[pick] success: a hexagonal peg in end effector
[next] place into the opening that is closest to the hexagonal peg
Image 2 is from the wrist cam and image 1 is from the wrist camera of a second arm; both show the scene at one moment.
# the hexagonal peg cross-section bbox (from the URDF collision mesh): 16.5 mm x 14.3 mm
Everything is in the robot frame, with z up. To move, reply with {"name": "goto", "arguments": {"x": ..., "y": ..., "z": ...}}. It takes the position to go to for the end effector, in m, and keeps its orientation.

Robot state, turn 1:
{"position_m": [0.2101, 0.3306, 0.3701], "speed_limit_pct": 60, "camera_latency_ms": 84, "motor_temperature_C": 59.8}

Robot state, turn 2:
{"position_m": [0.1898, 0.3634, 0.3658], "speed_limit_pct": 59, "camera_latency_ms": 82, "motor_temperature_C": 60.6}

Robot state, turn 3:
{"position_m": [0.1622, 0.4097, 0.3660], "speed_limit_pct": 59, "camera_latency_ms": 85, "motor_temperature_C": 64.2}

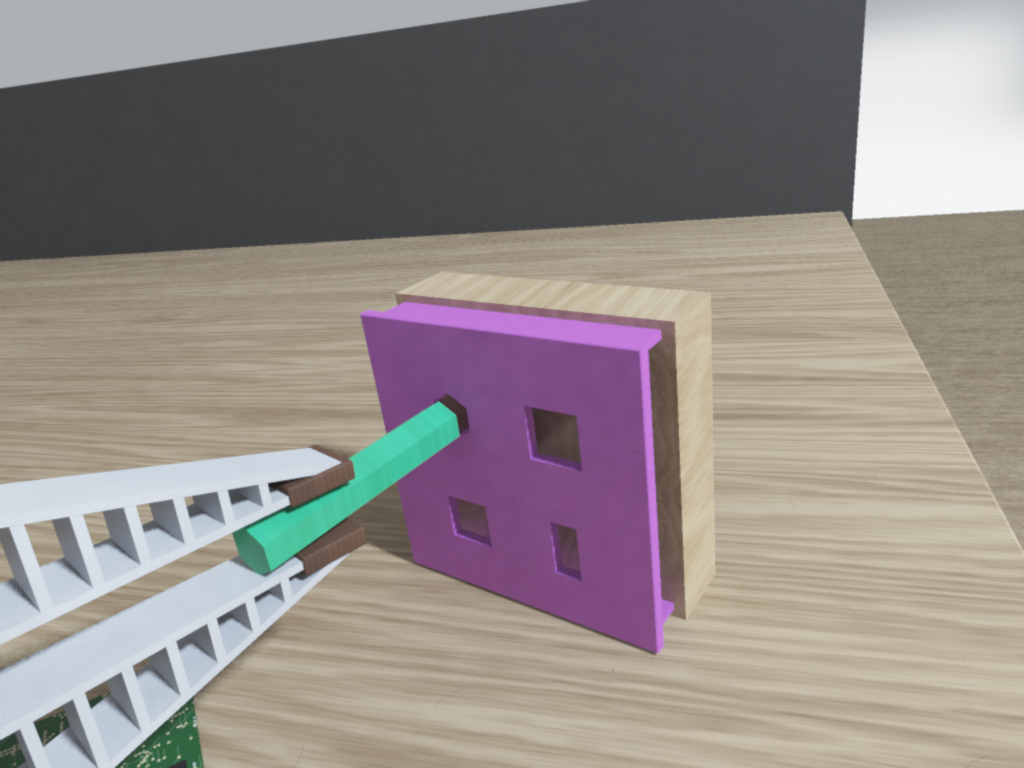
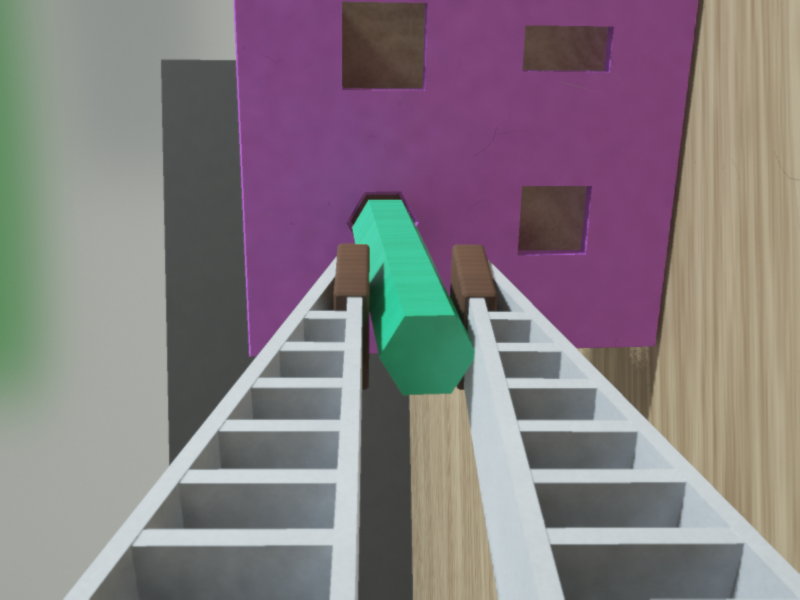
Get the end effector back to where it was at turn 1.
{"name": "goto", "arguments": {"x": 0.2101, "y": 0.3306, "z": 0.3701}}
